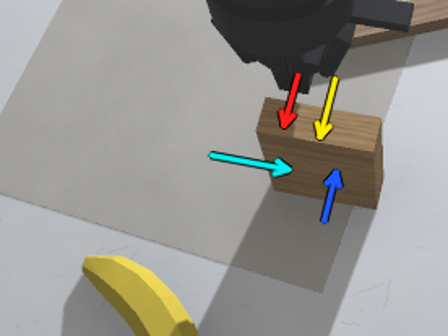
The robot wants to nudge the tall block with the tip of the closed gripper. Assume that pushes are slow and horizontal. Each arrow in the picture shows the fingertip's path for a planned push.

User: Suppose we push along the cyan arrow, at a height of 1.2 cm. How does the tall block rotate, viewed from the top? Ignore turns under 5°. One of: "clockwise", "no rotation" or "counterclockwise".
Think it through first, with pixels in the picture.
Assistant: The push goes from [211, 155] to [288, 169].
In the picture, it goes mostly right.
The center of mass is at [324, 156]. Projected to the push's height, it's at [327, 176].
The push's line passes through the center of mass.
Pushing right, through the center of mass, slides it with almost no turn.
Answer: no rotation
